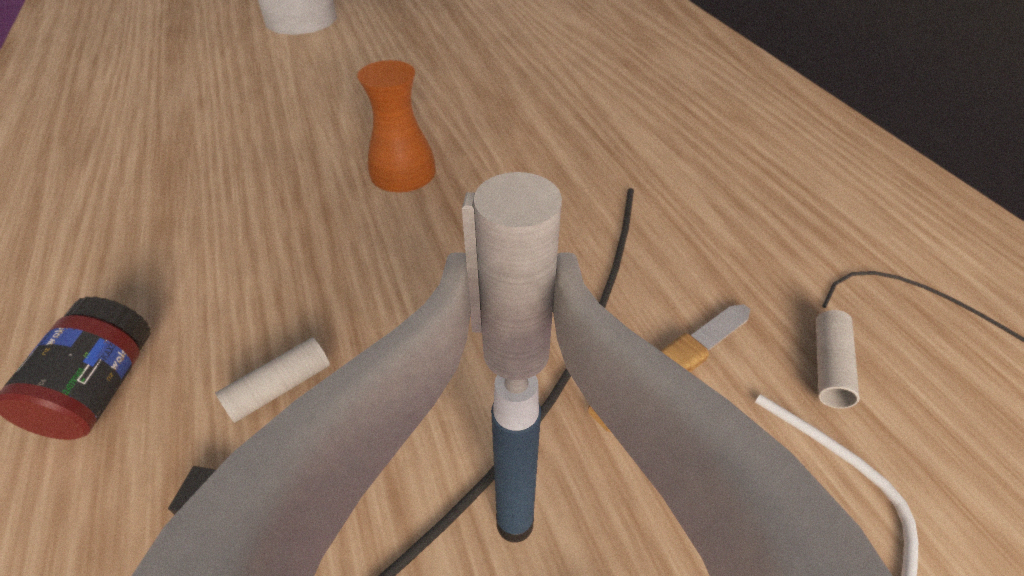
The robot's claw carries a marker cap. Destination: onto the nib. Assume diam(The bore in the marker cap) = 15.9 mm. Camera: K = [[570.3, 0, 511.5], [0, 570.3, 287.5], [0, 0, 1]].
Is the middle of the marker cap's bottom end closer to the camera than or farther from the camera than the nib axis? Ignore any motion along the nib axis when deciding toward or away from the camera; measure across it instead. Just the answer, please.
closer
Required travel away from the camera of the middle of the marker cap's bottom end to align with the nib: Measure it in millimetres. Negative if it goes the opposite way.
+4
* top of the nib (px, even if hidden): (516, 363)
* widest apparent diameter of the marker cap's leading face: 66 px
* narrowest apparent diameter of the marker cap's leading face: 53 px
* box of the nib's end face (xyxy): [509, 357, 524, 369]
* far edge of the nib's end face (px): (516, 357)
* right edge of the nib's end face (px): (524, 363)
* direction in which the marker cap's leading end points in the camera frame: [0.00, 0.68, 0.73]
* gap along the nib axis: 10 mm
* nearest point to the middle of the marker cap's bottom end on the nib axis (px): (516, 341)
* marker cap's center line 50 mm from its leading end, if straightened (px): (517, 209)
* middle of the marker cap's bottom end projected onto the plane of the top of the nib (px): (516, 374)
